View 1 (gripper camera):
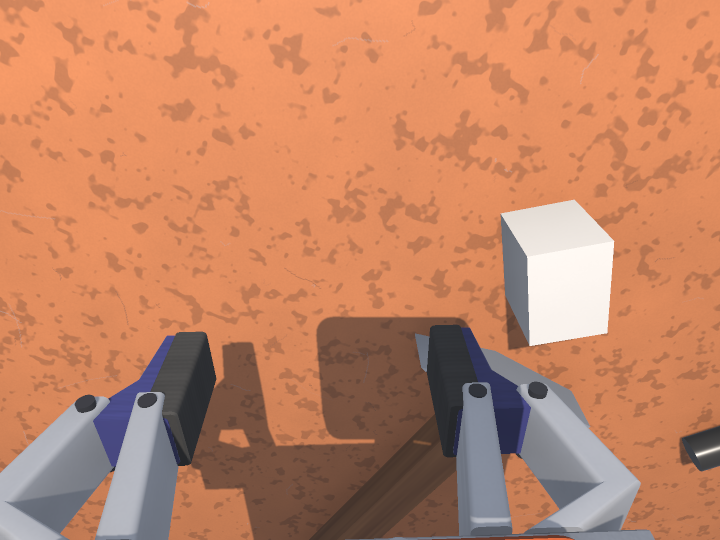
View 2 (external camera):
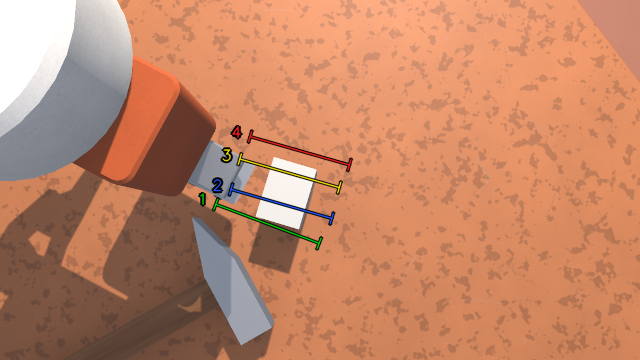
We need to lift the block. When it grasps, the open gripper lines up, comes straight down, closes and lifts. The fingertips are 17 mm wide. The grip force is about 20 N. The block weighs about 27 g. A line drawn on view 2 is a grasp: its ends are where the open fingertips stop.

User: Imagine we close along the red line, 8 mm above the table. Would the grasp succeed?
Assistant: No.
